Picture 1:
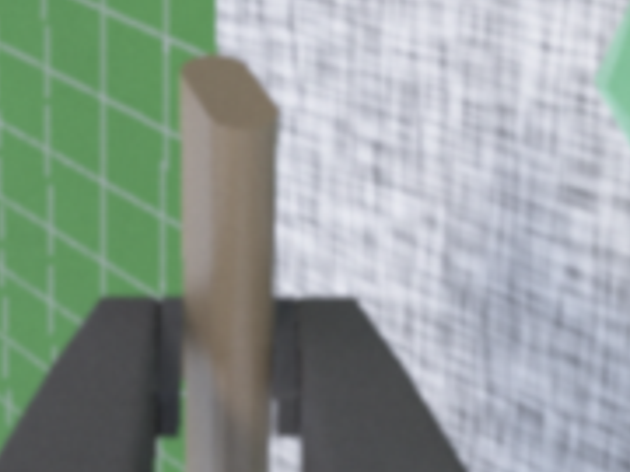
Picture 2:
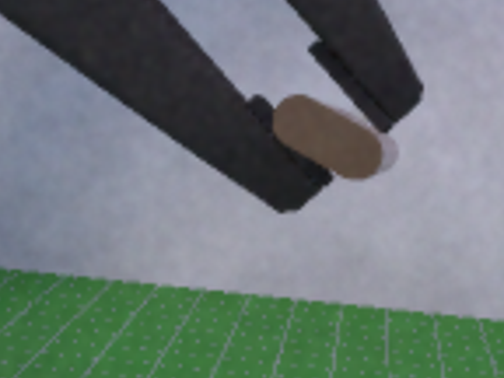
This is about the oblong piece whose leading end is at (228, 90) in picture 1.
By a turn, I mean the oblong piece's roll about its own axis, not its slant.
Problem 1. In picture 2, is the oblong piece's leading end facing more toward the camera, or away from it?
toward

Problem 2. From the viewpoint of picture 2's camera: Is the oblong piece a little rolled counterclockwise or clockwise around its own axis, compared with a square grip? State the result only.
counterclockwise

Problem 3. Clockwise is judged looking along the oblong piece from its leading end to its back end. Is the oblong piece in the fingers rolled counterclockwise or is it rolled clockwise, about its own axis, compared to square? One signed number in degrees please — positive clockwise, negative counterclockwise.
-18.8
